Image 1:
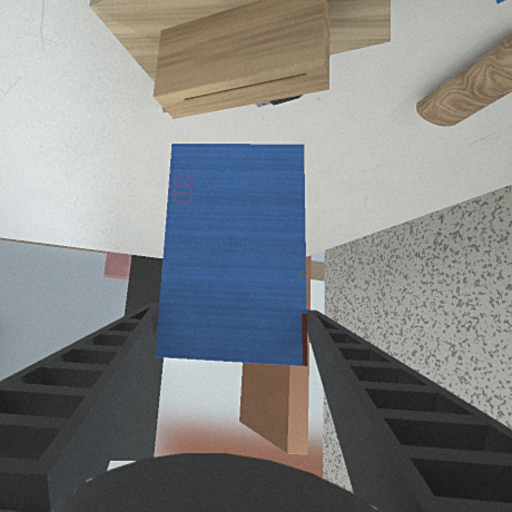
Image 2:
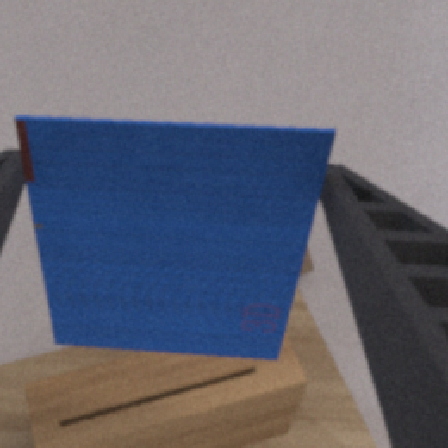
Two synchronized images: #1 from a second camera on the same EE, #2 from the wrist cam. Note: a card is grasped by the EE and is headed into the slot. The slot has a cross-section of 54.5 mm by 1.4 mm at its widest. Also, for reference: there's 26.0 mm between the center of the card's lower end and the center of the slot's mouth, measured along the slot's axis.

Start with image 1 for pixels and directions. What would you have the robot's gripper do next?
Roll the card 20.2° counterclockwise, as seen from its tail end. Then guide it straight in.
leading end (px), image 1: (236, 144)
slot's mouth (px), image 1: (240, 88)
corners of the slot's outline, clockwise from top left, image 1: (185, 99), (303, 74), (303, 76), (186, 101)
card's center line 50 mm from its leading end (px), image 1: (233, 263)
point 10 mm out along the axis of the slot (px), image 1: (239, 109)
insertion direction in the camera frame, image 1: [0.09, -0.97, 0.23]
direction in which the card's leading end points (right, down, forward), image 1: [0.06, -0.97, 0.25]
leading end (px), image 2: (164, 351)
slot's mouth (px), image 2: (160, 395)
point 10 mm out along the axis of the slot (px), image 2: (161, 379)
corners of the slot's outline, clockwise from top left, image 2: (63, 419), (251, 367), (253, 372), (64, 424)
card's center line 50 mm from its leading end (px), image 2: (168, 239)
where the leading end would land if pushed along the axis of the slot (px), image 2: (160, 395)
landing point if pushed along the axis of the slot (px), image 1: (240, 88)
